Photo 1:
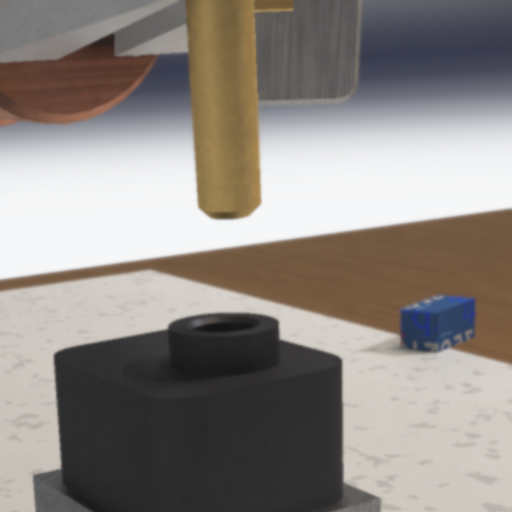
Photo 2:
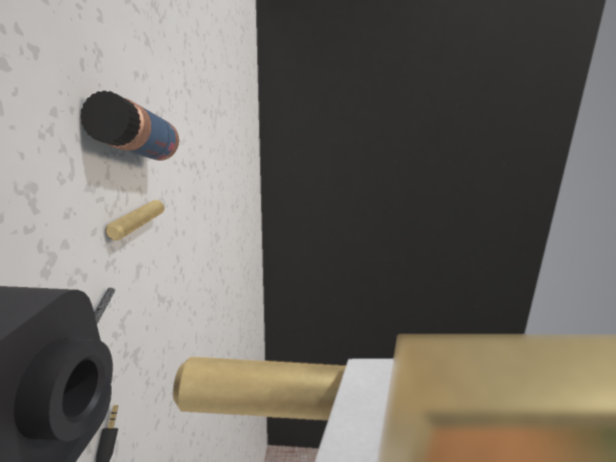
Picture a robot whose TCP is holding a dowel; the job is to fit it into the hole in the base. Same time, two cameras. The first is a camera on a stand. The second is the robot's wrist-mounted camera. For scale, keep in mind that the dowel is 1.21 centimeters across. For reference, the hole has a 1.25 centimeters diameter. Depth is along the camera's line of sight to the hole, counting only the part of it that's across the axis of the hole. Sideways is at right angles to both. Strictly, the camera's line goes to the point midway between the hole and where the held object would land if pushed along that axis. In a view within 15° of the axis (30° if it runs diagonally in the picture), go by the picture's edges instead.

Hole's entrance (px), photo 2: [85, 387]
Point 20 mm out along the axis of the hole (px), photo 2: [168, 393]
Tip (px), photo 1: [230, 215]
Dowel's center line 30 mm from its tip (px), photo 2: [304, 390]
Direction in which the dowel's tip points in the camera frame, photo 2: [-1.00, -0.07, -0.03]
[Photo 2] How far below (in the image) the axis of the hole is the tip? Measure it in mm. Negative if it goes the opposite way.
-2.3
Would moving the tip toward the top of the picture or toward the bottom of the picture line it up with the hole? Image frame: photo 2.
Down
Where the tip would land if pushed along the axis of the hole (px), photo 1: [233, 325]
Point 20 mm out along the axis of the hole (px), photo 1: [219, 221]
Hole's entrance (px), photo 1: [223, 323]
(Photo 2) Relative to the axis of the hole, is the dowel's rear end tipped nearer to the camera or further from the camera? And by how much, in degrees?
Further, 5 degrees
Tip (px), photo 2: [178, 382]
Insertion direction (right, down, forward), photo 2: [-1.00, -0.04, 0.06]
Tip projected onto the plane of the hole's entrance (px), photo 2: [91, 377]
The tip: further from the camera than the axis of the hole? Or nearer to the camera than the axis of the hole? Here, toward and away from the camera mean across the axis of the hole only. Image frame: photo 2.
Further
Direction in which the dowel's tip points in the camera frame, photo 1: [0.09, 0.94, 0.33]
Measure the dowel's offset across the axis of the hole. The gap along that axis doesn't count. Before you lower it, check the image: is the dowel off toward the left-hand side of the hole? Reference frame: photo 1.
No
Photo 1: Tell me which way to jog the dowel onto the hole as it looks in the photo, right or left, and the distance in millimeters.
Left, 2.0 millimeters
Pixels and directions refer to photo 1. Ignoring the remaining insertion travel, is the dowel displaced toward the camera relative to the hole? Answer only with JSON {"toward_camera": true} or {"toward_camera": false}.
{"toward_camera": true}
